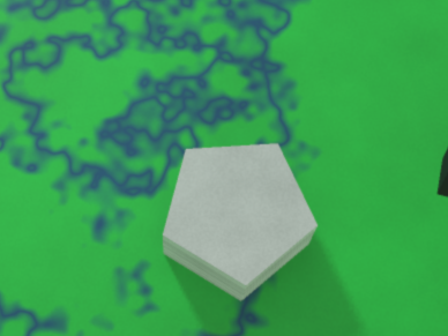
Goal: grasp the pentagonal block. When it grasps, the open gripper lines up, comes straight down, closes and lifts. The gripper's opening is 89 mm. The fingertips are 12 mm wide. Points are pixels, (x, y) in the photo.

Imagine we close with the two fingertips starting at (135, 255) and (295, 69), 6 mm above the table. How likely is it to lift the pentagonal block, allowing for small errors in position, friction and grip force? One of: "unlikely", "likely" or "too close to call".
too close to call
